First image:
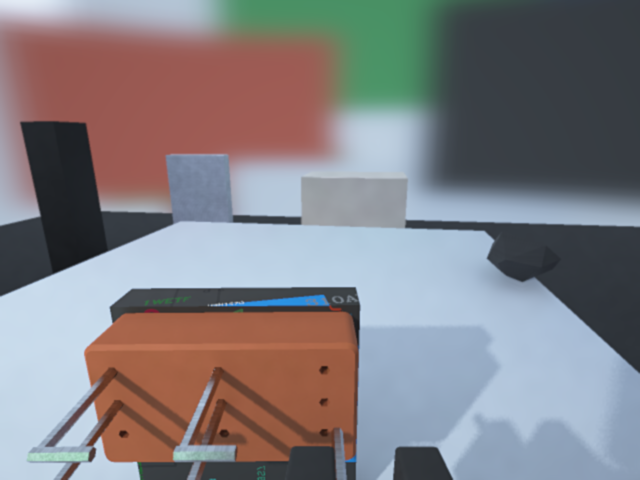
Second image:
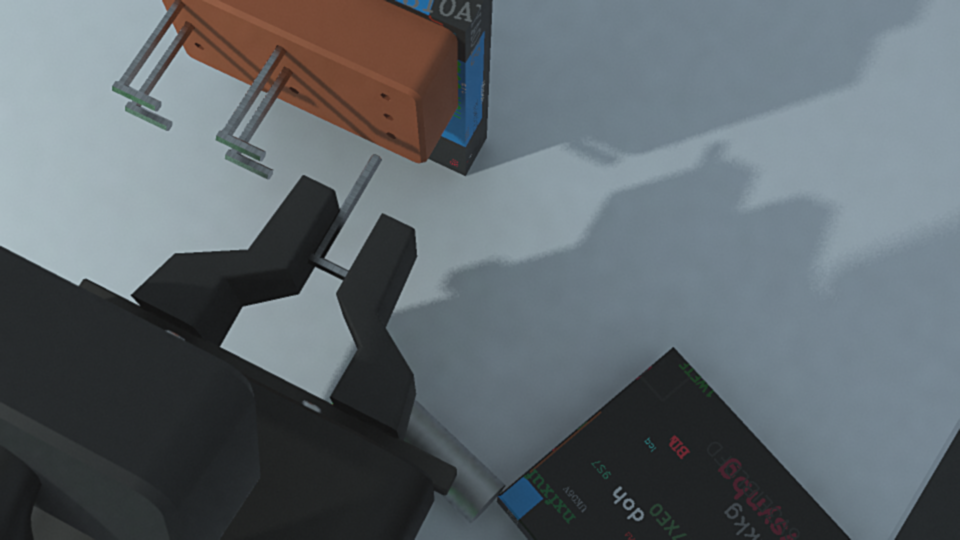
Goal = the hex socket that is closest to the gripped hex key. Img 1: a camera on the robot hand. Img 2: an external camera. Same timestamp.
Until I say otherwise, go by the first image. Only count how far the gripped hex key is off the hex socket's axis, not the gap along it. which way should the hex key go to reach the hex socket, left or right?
left

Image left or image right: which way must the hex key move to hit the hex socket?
Image left
